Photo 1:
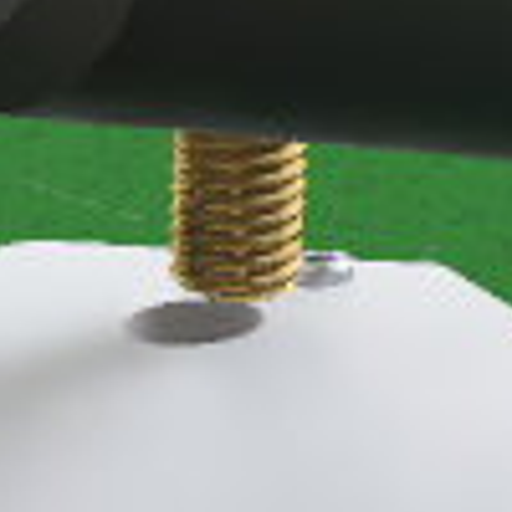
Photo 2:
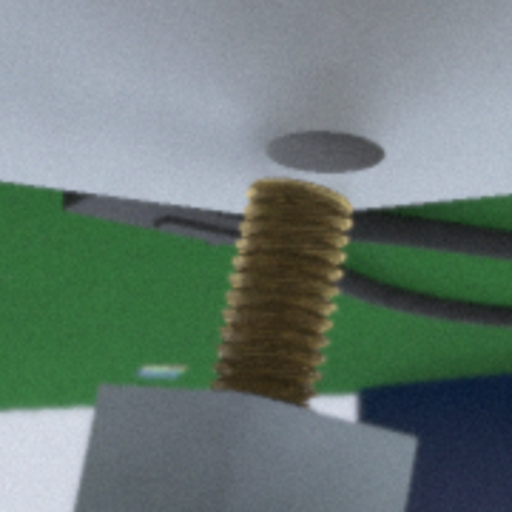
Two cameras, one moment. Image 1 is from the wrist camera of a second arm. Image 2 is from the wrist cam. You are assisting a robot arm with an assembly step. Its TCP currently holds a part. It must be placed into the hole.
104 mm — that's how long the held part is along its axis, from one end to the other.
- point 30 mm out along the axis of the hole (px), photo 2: [319, 490]
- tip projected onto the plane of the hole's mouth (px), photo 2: [302, 162]
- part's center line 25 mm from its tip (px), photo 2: [249, 466]
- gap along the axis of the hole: 3.2 mm
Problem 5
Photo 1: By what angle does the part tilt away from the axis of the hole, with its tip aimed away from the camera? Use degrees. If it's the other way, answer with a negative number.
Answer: 7
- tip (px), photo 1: [234, 276]
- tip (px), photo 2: [301, 195]
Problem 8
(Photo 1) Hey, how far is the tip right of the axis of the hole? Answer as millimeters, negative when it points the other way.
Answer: 3.4
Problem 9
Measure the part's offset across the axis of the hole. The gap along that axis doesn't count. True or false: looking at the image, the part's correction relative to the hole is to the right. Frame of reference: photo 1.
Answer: False
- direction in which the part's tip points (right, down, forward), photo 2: [0.16, -0.97, 0.18]
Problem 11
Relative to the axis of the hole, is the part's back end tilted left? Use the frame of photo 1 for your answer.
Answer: no
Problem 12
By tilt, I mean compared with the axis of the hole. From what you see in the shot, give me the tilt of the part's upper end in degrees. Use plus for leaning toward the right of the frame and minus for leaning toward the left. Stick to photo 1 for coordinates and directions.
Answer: 6°
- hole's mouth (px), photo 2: [325, 153]
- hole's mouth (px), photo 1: [193, 321]
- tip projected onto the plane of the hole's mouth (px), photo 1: [238, 317]
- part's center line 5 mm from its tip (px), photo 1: [236, 214]
